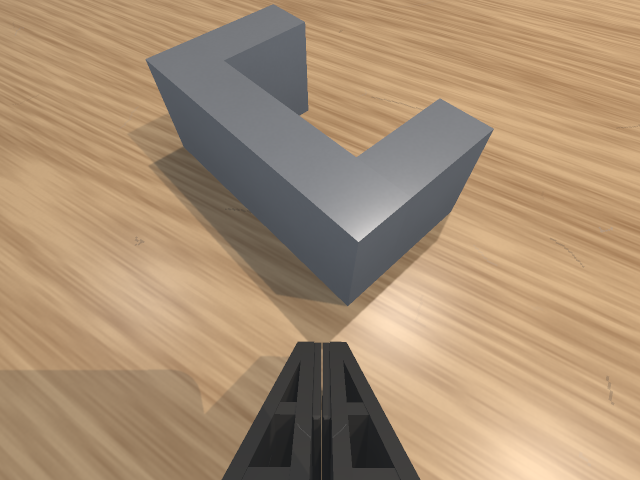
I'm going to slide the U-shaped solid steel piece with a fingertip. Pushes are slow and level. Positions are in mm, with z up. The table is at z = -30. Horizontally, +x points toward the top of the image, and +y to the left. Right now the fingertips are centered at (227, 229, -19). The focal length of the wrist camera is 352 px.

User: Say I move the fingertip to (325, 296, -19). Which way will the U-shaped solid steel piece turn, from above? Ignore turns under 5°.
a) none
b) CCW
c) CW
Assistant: a

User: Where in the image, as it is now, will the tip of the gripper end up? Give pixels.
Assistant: (134, 89)

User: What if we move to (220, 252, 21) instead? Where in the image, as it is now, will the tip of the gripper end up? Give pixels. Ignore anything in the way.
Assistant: (104, 365)

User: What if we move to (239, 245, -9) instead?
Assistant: (240, 301)
